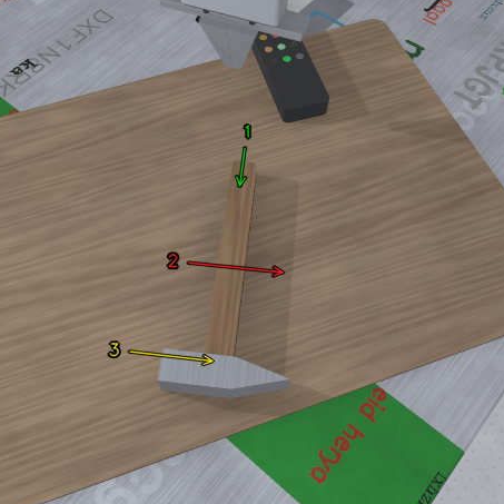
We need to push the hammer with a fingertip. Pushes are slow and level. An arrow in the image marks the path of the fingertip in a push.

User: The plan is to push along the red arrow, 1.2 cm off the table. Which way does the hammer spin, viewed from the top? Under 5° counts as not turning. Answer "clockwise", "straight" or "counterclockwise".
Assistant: clockwise
